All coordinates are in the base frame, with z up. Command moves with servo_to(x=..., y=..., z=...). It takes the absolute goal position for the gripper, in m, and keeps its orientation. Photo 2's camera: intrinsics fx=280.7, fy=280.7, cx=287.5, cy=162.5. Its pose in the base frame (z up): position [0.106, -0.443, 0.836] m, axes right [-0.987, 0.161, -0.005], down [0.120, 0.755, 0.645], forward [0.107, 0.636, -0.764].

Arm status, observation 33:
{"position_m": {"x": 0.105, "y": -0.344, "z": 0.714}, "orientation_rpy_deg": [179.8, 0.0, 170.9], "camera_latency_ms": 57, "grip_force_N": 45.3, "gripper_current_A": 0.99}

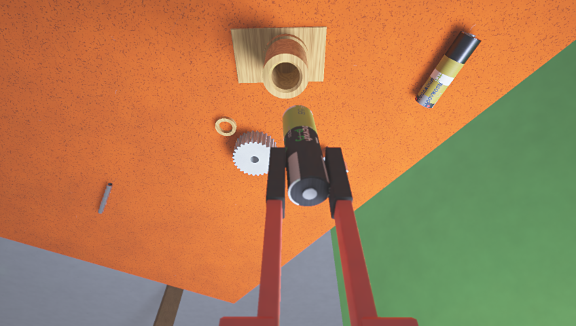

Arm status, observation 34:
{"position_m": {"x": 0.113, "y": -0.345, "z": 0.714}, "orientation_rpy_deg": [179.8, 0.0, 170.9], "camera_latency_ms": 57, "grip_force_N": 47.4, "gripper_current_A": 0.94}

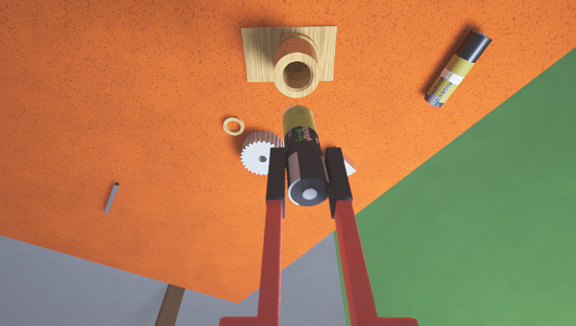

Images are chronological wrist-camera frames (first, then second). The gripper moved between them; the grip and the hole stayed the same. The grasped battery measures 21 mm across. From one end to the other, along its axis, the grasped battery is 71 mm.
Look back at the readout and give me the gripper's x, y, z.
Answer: {"x": 0.113, "y": -0.345, "z": 0.714}

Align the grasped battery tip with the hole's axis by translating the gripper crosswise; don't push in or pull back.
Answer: servo_to(x=0.111, y=-0.356, z=0.714)

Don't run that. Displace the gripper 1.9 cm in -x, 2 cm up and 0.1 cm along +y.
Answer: servo_to(x=0.094, y=-0.344, z=0.734)
